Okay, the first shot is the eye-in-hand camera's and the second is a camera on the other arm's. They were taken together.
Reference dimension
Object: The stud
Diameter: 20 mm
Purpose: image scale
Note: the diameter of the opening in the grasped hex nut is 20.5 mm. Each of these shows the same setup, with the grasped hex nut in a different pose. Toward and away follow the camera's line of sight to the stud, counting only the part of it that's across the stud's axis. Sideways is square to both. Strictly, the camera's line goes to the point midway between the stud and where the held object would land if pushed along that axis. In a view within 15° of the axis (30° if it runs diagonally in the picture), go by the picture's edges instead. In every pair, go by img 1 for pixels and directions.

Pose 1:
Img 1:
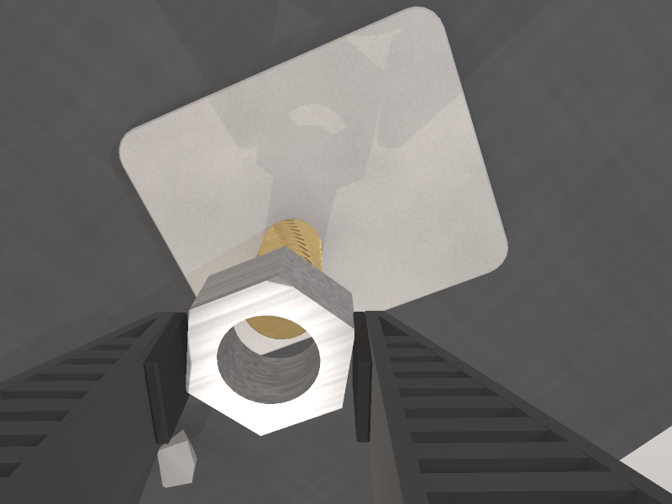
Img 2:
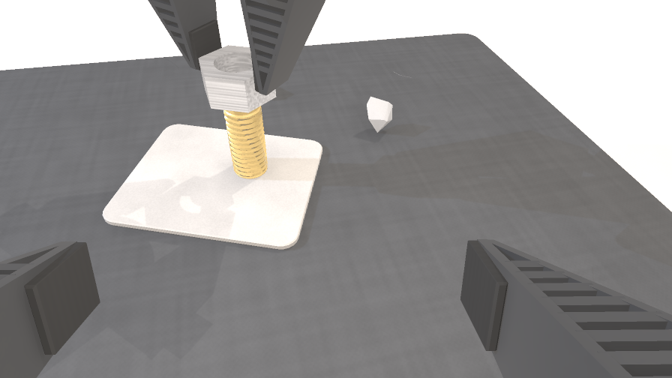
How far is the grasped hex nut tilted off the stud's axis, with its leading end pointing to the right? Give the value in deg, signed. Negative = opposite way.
0

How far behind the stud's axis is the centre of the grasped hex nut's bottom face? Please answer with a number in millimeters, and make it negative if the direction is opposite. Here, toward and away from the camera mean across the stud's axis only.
0.0
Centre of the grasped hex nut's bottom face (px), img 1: (277, 320)
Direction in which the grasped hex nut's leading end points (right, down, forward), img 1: [-0.01, -0.35, 0.94]

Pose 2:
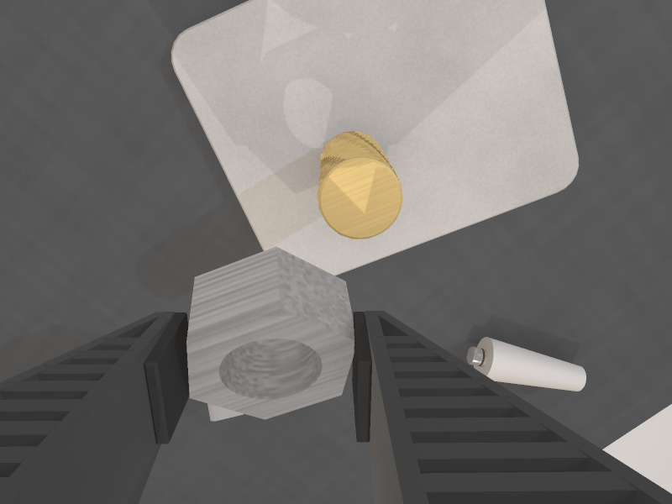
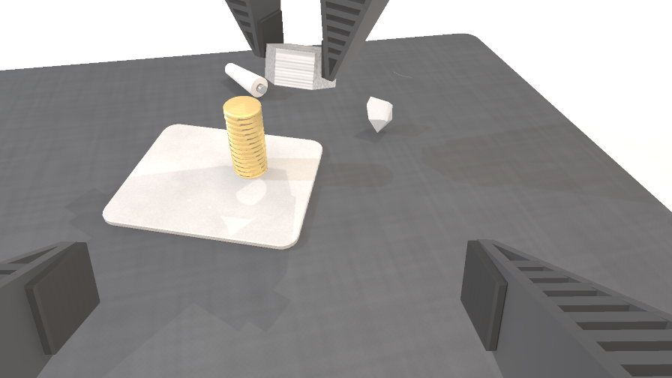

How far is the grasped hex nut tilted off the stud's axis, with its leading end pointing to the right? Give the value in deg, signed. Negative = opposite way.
-8

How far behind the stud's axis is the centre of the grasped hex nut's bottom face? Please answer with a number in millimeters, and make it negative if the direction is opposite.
24.0
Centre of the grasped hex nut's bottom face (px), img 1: (269, 307)
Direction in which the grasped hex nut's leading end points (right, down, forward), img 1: [-0.13, -0.66, 0.74]

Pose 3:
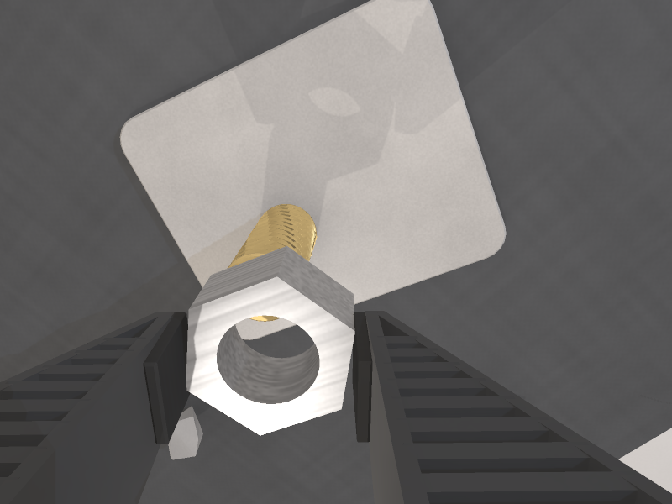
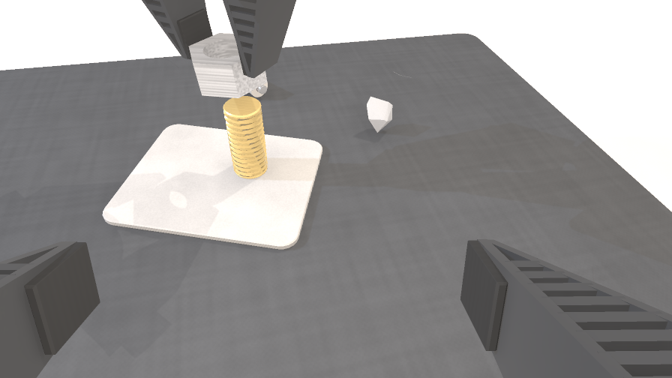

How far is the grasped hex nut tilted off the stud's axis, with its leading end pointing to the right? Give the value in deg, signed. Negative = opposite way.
-2
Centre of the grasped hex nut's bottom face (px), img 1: (278, 320)
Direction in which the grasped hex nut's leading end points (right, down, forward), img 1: [0.01, -0.35, 0.94]
